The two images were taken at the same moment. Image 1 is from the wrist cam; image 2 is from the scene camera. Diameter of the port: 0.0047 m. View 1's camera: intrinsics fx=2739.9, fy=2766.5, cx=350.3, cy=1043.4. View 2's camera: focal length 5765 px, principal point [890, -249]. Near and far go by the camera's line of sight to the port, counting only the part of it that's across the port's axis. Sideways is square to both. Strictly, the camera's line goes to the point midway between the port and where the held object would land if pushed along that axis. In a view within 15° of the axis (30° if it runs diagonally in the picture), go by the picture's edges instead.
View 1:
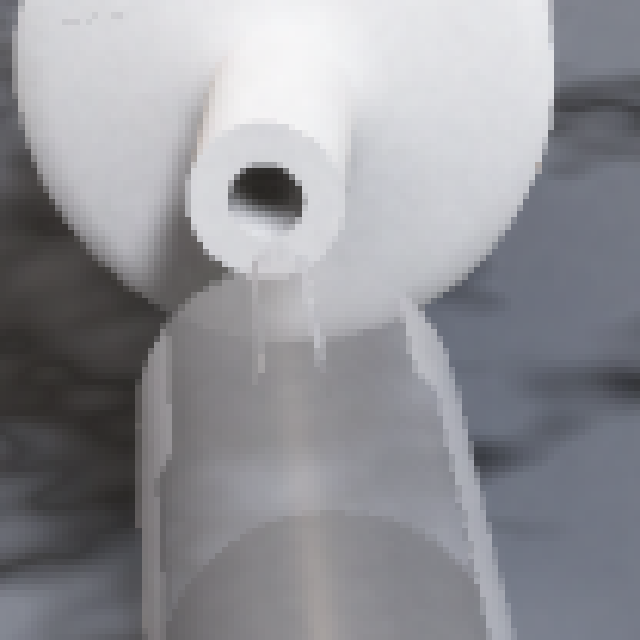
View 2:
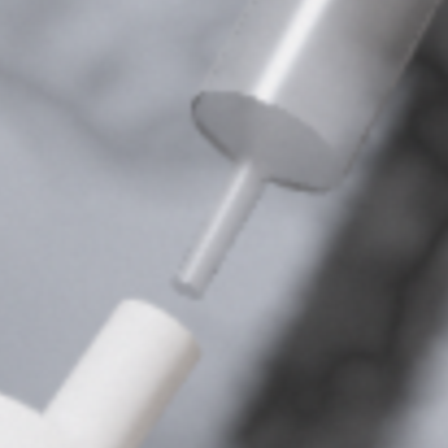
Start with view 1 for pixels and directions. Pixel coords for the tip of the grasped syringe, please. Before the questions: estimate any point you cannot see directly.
[278, 271]
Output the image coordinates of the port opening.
[265, 200]
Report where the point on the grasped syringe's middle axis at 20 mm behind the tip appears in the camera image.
[298, 424]
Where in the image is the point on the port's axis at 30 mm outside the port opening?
[231, 418]
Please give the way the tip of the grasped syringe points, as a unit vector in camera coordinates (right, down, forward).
[-0.07, -0.63, 0.77]
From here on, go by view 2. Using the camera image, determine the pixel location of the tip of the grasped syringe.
[186, 289]
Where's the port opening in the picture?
[160, 330]
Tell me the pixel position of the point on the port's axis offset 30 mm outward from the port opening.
[318, 102]
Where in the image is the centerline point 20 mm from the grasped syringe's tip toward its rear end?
[272, 132]
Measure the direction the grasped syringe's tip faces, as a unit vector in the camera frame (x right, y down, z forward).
[-0.38, 0.77, -0.52]
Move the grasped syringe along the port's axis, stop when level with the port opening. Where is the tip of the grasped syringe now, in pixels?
[154, 335]
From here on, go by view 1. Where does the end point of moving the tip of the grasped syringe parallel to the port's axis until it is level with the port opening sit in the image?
[284, 233]
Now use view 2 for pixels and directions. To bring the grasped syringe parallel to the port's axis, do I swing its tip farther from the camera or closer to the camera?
Farther
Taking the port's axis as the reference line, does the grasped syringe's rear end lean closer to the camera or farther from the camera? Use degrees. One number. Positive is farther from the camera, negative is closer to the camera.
3
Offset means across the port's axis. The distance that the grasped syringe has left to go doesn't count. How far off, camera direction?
2.3 mm too far from the camera.
